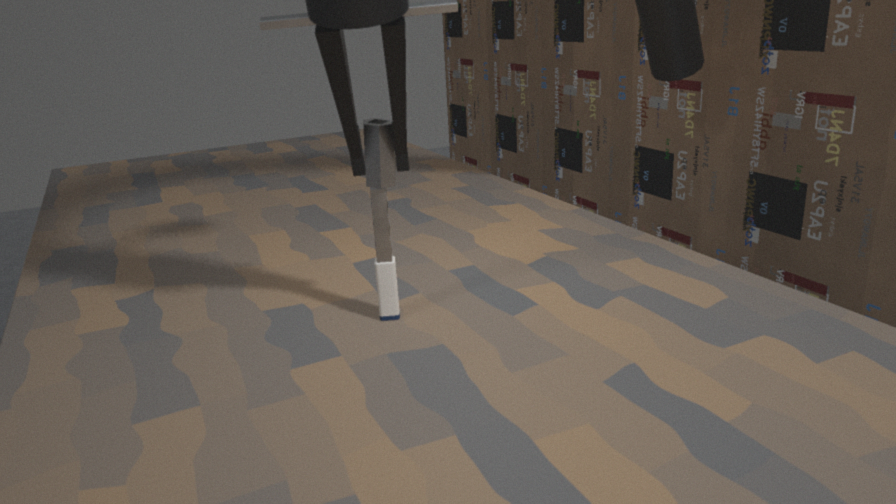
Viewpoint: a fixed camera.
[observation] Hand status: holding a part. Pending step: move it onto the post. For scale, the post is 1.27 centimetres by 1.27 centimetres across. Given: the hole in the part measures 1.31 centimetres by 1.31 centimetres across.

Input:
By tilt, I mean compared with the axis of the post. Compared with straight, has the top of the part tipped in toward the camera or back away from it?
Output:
It has tipped 5 degrees in toward the camera.

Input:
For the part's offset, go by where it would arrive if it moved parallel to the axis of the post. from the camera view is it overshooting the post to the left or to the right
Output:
to the right

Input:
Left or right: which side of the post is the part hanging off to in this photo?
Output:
right

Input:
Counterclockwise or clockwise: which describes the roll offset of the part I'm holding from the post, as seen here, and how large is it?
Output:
Clockwise, 27°.

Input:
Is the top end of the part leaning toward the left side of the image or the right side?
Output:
Right side

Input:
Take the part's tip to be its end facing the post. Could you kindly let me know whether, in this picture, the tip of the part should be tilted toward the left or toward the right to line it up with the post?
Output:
The tip should be tilted toward the right.

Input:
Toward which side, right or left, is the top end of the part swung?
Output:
right
